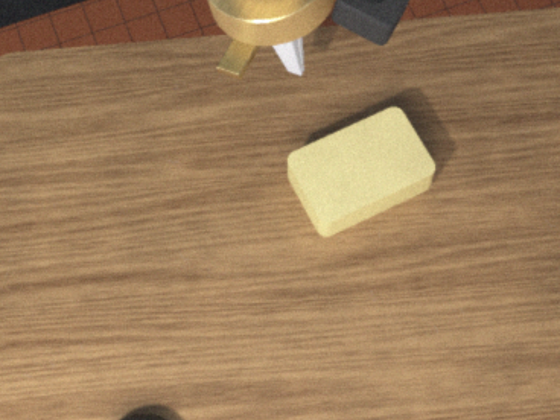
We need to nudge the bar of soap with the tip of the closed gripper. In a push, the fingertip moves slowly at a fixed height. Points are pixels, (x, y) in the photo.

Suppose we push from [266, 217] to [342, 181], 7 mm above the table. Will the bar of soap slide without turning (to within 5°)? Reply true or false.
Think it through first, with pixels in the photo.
In the photo, it goes mostly right.
The center of mass is at [360, 171].
The push's line passes through the center of mass.
Pushing right, through the center of mass, slides it with almost no turn.
Answer: true
